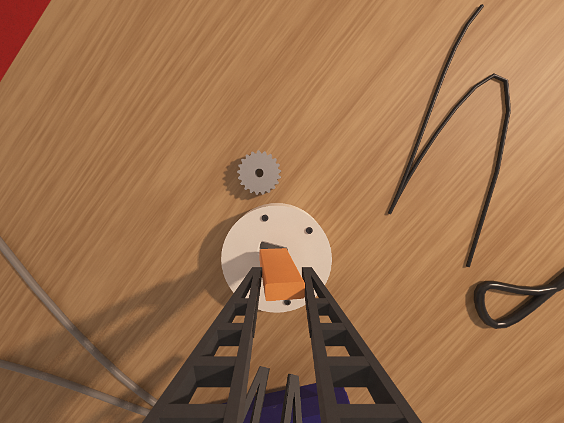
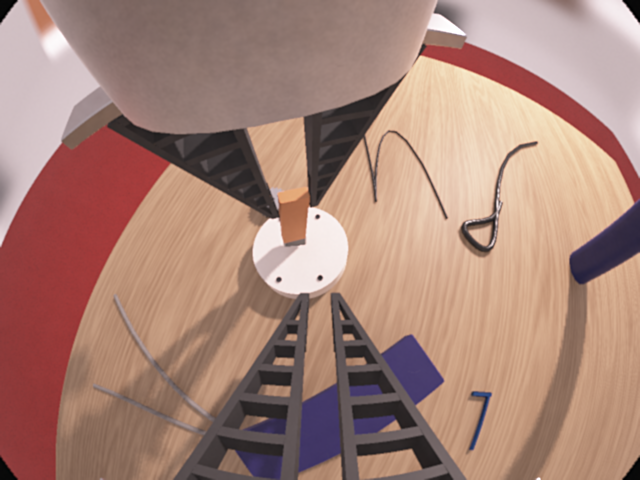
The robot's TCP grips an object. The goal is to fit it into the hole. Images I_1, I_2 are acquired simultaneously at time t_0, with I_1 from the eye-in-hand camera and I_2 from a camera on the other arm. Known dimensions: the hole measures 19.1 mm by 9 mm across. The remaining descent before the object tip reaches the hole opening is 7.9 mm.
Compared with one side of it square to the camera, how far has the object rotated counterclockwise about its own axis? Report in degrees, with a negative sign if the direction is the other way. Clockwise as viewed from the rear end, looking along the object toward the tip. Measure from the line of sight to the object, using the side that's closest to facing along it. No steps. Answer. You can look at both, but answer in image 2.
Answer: +15
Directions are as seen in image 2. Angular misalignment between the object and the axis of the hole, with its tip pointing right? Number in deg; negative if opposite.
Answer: -8
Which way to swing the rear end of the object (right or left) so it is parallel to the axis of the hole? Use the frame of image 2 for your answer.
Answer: left
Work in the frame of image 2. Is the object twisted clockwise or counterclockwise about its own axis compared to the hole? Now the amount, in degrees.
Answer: 16 degrees counterclockwise
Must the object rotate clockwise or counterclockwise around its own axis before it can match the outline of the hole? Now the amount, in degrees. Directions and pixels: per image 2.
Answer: 16 degrees clockwise
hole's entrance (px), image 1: [272, 251]
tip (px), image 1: [273, 254]
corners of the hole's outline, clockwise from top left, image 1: [260, 241], [286, 248], [283, 260], [257, 253]
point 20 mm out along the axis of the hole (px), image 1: [271, 260]
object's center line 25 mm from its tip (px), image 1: [277, 269]
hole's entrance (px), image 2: [293, 240]
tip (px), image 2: [293, 236]
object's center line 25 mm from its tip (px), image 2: [293, 219]
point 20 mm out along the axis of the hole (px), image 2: [289, 228]
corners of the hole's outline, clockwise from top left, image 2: [282, 236], [305, 235], [305, 244], [282, 246]
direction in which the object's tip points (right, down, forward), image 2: [-0.10, 0.47, 0.88]
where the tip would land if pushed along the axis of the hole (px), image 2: [294, 240]
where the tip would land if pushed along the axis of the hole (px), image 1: [273, 251]
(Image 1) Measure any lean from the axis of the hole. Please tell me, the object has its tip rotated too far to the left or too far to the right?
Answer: Too far to the left.
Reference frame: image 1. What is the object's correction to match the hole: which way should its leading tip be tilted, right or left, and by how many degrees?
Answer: Right, 8 degrees
